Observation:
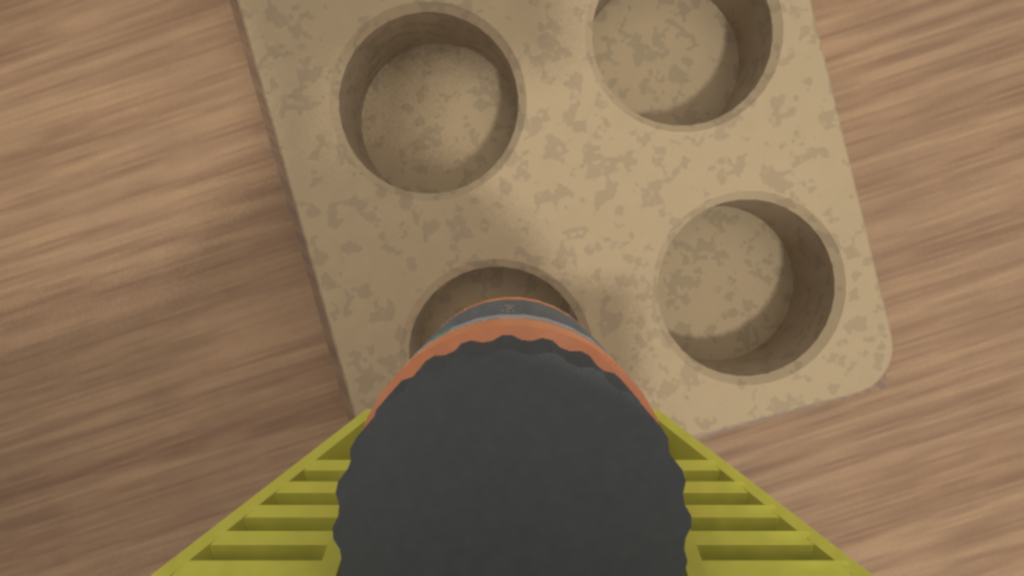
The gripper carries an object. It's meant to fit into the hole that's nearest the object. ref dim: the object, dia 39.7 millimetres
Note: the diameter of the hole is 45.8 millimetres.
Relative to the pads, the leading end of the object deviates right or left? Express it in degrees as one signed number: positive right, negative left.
0
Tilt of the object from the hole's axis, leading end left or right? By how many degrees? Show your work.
Leading end at (511, 393)
50 mm back along its center line: (511, 469)
If it were straight, that would be at (511, 469)
The difference has a component of 0.0 px right
At about 7.52 px/mm, that's 0.0 / 7.52 = 0.0 mm
Its rear end leans asin(0.0 / 50) = 0° that way
Final answer: 0°
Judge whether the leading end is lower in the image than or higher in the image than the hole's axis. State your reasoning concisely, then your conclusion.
Leading end at (511, 393), hole at (496, 355)
Gap along the axis ≈ 36.7 mm
Pushed straight in, it lands at (511, 364)
Its miss has a component of 8.4 px down in the image
Scale that way ≈ 3.87 px/mm
Offset = 8.4 / 3.87 = 2.2 mm
Final answer: Lower
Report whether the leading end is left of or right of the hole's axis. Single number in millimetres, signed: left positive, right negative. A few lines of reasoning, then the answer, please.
Leading end at (511, 393), hole at (496, 355)
Gap along the axis ≈ 36.7 mm
Pushed straight in, it lands at (511, 364)
Its miss has a component of 15.3 px right
Scale that way ≈ 3.9 px/mm
Offset = 15.3 / 3.9 = 3.9 mm
Final answer: -3.9
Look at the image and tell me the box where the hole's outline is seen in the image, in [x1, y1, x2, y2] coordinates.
[408, 267, 584, 442]
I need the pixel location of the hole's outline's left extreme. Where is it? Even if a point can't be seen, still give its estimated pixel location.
(407, 355)
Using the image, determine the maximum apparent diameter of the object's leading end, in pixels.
174
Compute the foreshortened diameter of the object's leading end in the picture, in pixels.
171
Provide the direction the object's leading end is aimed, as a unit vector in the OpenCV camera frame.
[0.00, -0.05, 1.00]
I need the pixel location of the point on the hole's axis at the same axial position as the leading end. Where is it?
(492, 382)
